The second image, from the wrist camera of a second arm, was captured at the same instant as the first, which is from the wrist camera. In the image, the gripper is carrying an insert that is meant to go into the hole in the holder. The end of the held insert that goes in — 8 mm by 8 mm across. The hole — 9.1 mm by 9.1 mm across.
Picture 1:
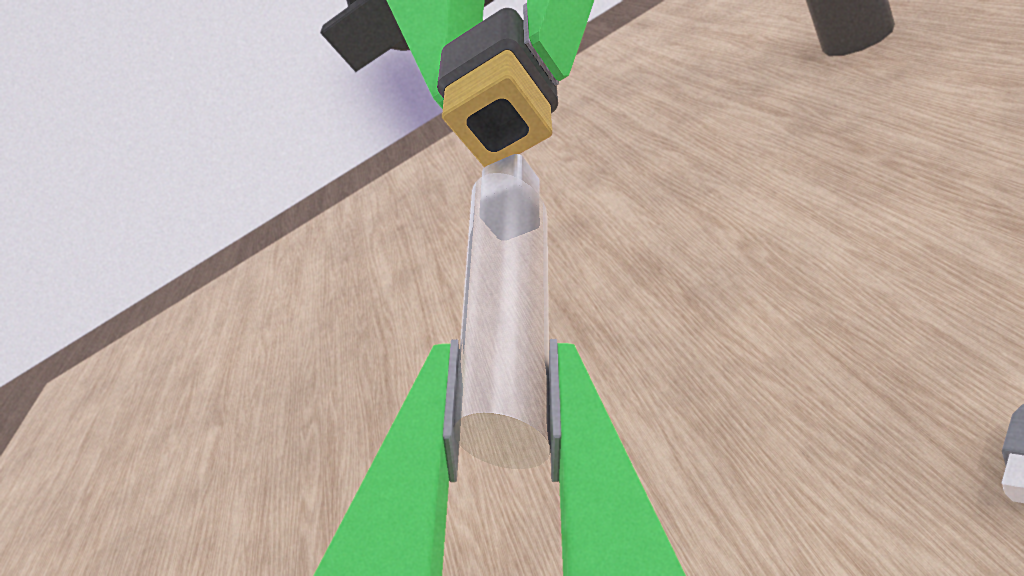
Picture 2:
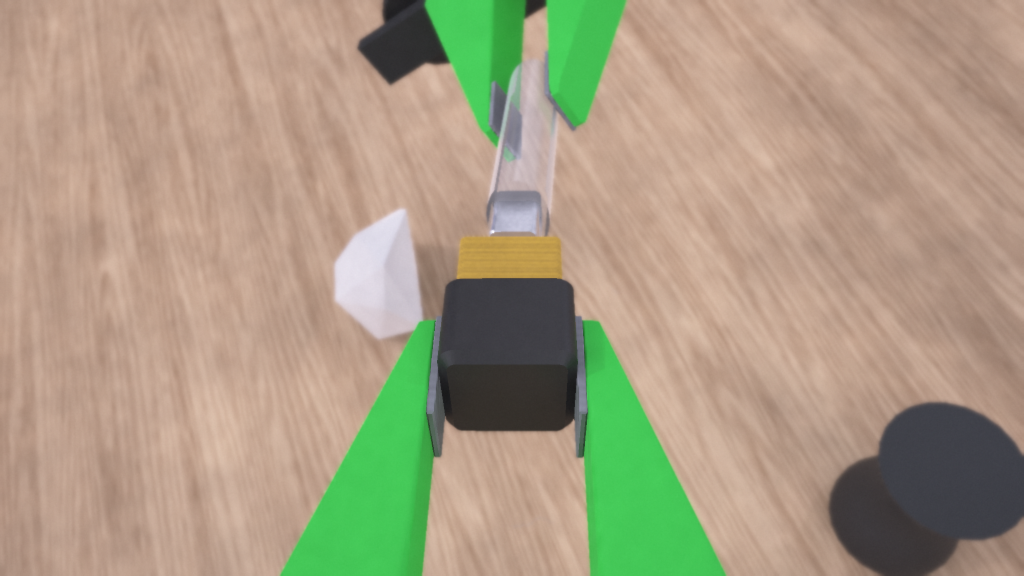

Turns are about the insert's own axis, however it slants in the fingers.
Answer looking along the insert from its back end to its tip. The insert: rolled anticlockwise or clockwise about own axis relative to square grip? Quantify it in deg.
29° anticlockwise
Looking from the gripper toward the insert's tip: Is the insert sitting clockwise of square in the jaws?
no
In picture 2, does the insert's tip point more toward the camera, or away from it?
toward
